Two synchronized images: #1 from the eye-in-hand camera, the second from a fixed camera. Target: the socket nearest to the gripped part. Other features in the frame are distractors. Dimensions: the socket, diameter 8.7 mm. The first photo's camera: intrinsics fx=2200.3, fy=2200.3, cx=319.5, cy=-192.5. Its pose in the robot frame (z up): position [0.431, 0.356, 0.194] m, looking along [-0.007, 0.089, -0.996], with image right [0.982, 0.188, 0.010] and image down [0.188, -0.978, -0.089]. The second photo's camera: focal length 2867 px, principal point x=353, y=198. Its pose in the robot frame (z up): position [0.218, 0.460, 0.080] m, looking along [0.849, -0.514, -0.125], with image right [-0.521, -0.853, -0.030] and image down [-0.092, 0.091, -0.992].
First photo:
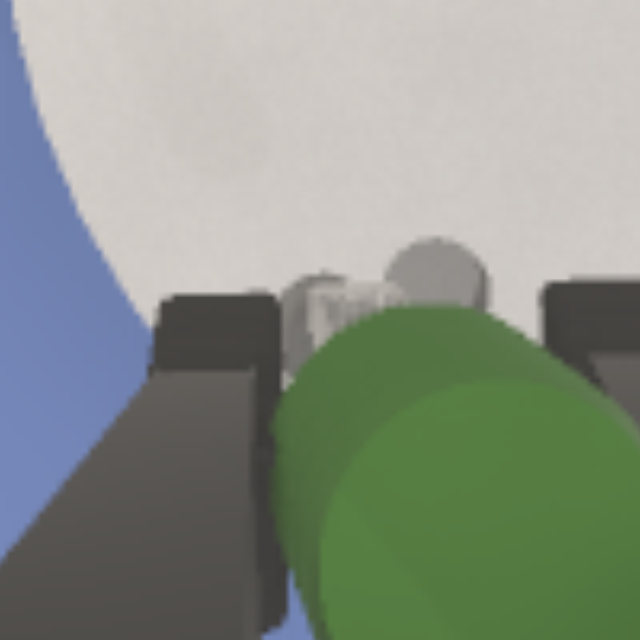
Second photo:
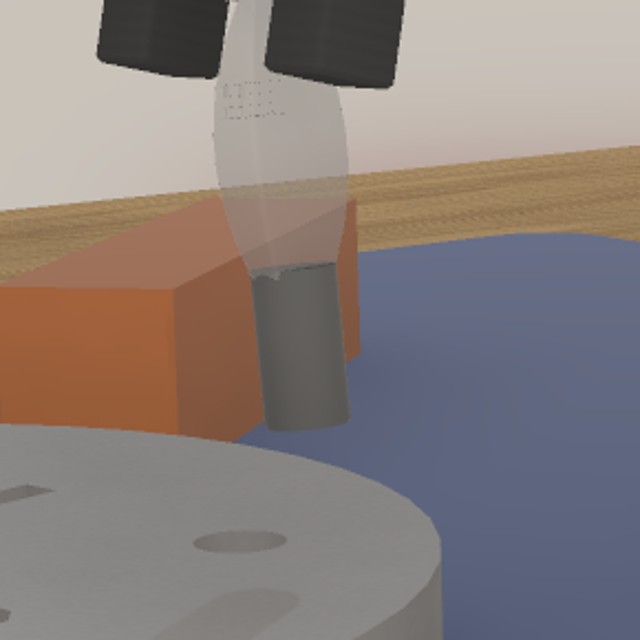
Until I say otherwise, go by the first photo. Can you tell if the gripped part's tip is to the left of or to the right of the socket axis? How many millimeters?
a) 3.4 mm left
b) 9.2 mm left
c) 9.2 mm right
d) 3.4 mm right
b
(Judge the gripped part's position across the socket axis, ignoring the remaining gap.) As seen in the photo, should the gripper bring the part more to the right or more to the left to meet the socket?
It should bring it more to the right.
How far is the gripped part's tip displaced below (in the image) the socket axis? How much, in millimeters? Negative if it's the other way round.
0.8
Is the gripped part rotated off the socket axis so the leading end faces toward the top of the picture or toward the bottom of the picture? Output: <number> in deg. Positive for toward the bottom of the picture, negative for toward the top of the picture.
0
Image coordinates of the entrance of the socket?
x=436, y=293
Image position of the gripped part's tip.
x=322, y=326
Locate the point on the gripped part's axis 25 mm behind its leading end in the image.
x=364, y=383
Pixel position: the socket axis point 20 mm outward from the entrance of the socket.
x=453, y=330
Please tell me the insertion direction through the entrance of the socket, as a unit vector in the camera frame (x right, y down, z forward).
[-0.01, 0.09, 1.00]
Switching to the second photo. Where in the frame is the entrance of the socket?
x=240, y=541
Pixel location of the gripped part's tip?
x=308, y=424
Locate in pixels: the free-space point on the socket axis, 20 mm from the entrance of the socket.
x=232, y=328
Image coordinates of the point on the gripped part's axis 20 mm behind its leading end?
x=286, y=203
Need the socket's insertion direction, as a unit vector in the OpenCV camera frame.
[0.03, 0.99, 0.13]
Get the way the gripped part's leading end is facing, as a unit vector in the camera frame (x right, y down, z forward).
[0.10, 0.99, 0.06]
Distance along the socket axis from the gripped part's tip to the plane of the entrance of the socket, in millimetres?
12.1 mm
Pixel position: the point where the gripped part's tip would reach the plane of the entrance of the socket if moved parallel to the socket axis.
x=312, y=556
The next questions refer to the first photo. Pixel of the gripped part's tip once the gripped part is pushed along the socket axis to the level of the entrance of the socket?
x=320, y=303
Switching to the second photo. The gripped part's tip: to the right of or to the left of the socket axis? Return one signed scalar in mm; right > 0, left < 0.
6.6
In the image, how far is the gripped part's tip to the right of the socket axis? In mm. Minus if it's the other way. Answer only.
6.6
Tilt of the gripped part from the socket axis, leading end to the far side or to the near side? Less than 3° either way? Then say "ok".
near side
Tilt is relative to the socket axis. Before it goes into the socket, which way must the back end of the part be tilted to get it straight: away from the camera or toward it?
The back end must be tilted 4° toward the camera.
